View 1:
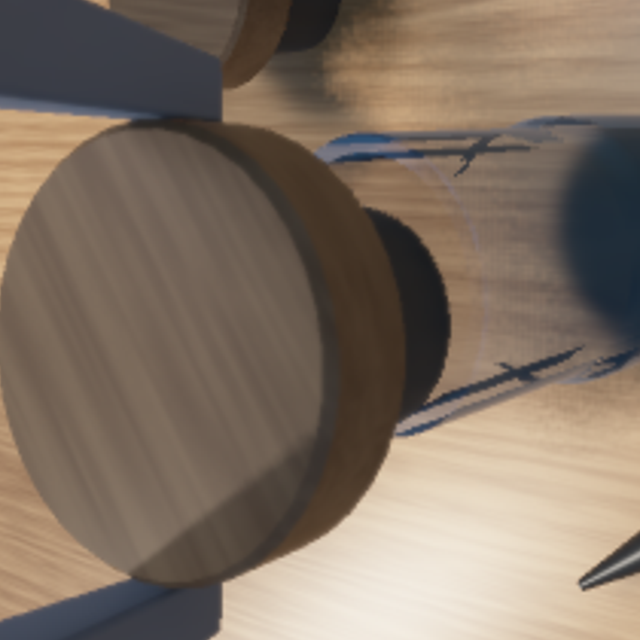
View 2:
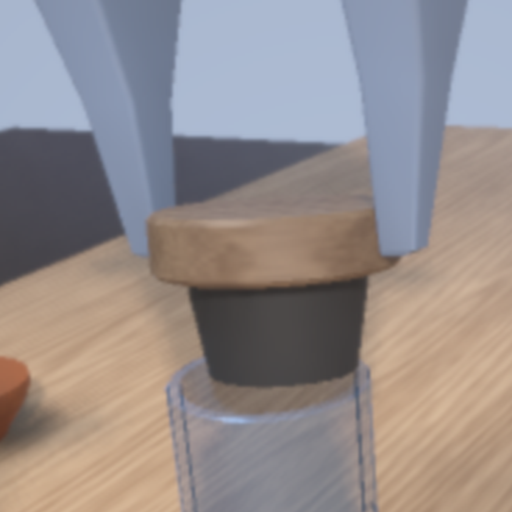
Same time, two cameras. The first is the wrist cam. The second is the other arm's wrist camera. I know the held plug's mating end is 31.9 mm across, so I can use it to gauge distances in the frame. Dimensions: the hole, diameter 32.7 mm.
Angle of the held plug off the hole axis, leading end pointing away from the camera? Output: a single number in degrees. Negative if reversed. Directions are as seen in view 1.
9

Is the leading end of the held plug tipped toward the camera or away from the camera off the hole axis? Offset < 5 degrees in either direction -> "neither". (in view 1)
away

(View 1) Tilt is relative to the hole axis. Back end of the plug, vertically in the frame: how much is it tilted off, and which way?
2°, up

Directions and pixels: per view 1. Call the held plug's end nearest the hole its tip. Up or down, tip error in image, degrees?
Down 2°
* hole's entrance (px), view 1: (369, 287)
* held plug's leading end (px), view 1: (356, 318)
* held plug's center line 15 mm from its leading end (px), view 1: (261, 335)
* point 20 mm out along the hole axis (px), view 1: (223, 315)
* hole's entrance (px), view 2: (268, 377)
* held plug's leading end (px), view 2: (284, 369)
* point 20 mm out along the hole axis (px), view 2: (259, 273)
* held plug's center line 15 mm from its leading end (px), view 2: (278, 287)
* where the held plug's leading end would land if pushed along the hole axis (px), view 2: (285, 380)
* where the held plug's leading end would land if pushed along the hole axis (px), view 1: (370, 315)
